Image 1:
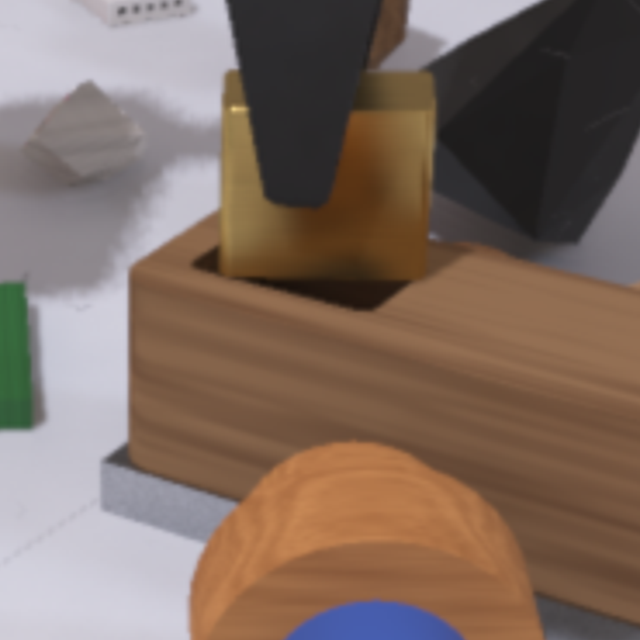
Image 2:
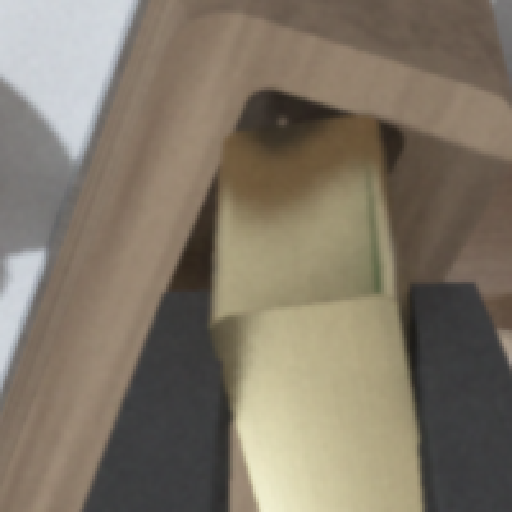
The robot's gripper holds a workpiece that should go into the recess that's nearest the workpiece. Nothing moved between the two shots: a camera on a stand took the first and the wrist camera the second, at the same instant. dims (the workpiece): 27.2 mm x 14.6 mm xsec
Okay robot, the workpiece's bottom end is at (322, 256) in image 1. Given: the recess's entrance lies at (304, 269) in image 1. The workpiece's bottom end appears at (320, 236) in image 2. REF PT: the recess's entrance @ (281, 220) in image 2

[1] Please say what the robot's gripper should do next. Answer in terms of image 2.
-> Turn the workpiece 30° clockwise, as seen from its tail end. Shift the workpiece 4 mm to the left and 2 mm toward the viewer. Then slide it straight in.
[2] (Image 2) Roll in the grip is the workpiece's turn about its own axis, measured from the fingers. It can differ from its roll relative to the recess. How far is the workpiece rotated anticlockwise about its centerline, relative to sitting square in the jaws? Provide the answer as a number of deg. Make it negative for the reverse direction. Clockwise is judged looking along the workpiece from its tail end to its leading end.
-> 7
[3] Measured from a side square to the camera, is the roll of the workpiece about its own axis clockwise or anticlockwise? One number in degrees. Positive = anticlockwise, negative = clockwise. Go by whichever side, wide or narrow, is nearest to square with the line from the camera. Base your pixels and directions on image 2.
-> 7
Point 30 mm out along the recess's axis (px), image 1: (311, 55)
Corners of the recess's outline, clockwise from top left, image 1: (184, 266), (243, 226), (425, 272), (369, 314)
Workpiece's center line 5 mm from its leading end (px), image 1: (323, 222)
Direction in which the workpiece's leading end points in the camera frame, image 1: [0.03, 0.87, 0.49]
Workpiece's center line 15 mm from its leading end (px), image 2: (324, 349)
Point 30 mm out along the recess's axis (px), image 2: (280, 469)
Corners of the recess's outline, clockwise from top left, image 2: (253, 82), (413, 130), (305, 339), (159, 303)
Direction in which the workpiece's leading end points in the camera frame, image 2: [-0.07, -0.59, 0.80]
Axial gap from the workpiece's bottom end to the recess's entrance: 0 mm
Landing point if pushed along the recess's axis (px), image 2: (320, 234)
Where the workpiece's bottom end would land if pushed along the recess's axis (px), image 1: (322, 259)
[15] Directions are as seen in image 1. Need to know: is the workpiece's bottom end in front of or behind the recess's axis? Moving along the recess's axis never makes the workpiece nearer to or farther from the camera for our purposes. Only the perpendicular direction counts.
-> Behind
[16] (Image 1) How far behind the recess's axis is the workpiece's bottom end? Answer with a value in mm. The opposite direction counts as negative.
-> 3
